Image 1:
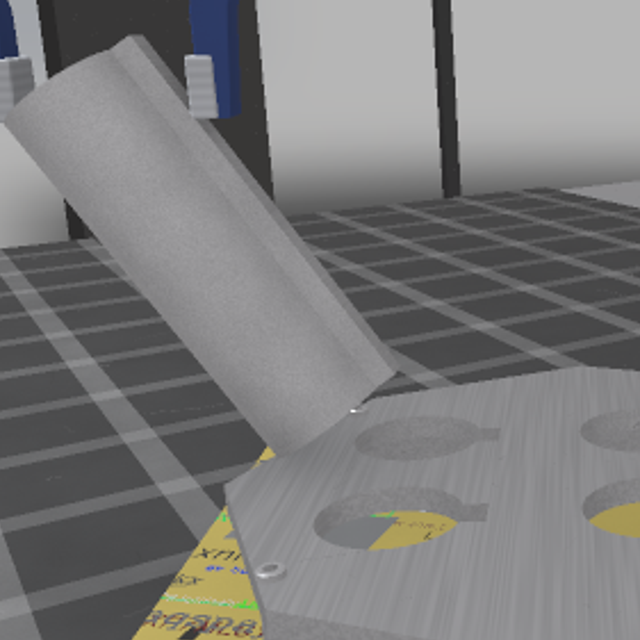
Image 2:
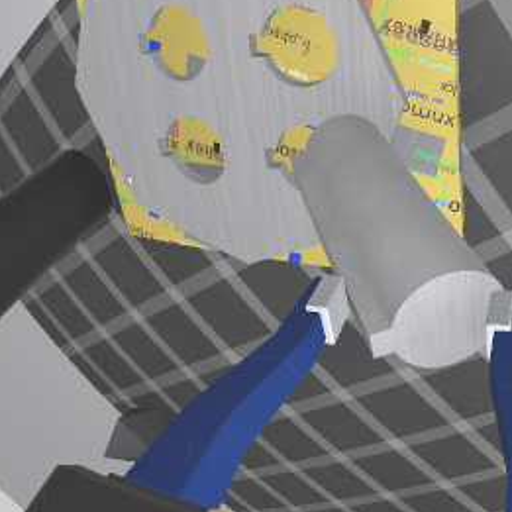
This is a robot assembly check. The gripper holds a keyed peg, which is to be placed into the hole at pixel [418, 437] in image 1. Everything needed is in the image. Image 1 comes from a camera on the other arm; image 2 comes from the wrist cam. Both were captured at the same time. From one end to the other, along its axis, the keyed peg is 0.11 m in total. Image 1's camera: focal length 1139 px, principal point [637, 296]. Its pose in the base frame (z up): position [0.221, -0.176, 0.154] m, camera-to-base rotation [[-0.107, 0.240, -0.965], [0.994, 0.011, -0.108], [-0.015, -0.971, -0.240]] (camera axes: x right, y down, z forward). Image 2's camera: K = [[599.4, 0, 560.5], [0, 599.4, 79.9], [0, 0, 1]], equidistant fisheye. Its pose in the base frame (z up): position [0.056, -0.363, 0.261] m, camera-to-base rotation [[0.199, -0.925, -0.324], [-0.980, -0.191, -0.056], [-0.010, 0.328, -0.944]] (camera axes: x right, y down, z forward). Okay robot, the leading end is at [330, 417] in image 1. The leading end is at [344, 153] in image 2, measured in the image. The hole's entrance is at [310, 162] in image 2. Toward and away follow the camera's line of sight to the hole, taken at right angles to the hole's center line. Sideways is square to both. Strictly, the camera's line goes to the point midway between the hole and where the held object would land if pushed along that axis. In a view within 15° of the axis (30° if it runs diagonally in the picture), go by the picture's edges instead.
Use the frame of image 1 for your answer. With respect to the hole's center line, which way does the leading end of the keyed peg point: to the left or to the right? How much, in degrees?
right, 33 degrees
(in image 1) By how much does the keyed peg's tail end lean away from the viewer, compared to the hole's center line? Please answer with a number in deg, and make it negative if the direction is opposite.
10
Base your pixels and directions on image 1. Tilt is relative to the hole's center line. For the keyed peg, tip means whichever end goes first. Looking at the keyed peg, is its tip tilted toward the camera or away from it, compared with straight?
toward
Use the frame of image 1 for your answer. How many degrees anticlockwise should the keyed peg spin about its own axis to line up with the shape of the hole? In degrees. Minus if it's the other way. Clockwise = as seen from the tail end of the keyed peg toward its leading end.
0
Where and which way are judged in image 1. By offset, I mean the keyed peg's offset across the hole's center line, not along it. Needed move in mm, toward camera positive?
-7 mm
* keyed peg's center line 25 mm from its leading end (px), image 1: [273, 346]
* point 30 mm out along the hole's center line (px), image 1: [411, 337]
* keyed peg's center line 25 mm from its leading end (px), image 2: [360, 180]
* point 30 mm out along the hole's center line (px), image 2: [284, 194]
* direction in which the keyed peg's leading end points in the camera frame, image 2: [-0.55, -0.33, 0.77]
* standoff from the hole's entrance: 11 mm
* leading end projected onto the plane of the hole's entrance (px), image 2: [352, 141]
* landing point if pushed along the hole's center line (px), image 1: [333, 454]
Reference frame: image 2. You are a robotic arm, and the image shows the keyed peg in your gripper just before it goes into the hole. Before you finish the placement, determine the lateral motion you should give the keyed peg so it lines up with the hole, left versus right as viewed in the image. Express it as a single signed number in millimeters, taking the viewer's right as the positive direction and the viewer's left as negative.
-9 mm
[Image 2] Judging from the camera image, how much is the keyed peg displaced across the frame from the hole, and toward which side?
9 mm toward the right
